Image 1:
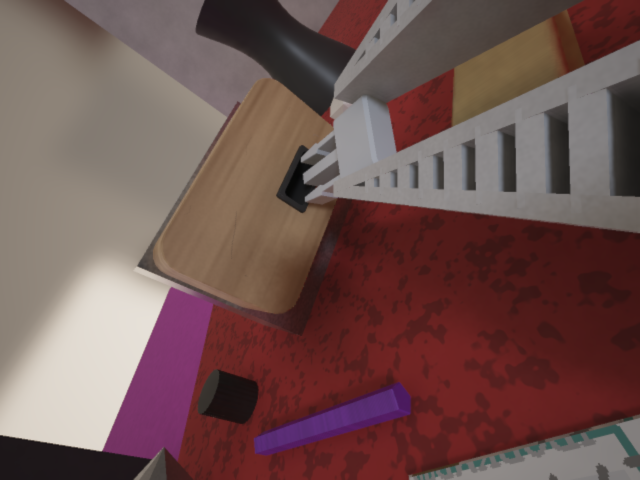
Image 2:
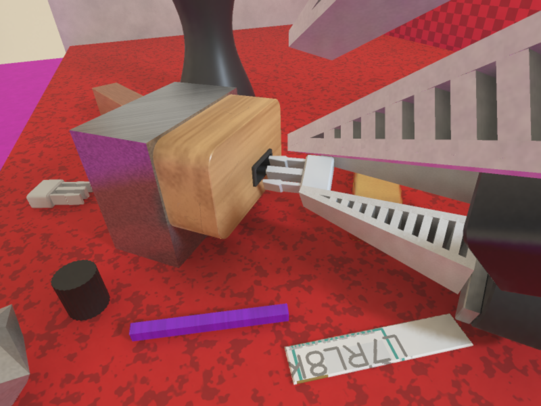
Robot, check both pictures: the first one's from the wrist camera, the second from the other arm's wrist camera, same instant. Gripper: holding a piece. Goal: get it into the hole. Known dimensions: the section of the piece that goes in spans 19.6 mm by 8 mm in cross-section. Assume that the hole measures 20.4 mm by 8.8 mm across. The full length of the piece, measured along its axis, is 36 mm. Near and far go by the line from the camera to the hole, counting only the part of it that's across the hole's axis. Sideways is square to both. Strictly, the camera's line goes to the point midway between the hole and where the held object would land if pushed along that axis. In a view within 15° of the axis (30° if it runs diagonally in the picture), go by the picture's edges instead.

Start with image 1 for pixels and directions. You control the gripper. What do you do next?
Tilt the piece's back end 4 degrees toward the bottom of the picture and 7 degrees nearer to the camera, pivoting on its tip. Roll it 26 degrees clockwise, as seen from its back end. Shift the piece 2.6 mm toward the top of the picture and 1.5 mm nearer to the camera. Then guide it straight in.

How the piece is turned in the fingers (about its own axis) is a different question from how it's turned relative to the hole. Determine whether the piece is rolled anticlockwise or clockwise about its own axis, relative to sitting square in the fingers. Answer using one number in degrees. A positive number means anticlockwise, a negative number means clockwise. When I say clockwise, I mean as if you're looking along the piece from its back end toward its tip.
-1

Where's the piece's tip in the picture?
(311, 181)

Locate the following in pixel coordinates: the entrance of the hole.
(303, 177)

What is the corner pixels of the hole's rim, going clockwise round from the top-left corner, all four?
(304, 149), (321, 163), (303, 206), (283, 193)

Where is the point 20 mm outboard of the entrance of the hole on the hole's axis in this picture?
(334, 159)

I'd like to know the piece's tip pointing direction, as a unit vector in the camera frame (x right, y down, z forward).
[-0.58, 0.25, 0.77]

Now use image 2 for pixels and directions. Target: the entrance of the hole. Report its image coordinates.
(264, 167)

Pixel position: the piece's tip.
(267, 172)

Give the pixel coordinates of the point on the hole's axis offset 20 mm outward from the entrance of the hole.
(298, 173)

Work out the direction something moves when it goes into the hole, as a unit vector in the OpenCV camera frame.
[-0.92, -0.20, 0.34]

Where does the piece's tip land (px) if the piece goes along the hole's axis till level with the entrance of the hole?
(264, 172)

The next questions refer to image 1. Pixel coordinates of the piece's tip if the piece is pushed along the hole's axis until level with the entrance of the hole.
(309, 182)

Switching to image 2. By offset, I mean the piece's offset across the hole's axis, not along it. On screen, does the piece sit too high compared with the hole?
No

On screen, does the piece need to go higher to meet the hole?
Yes
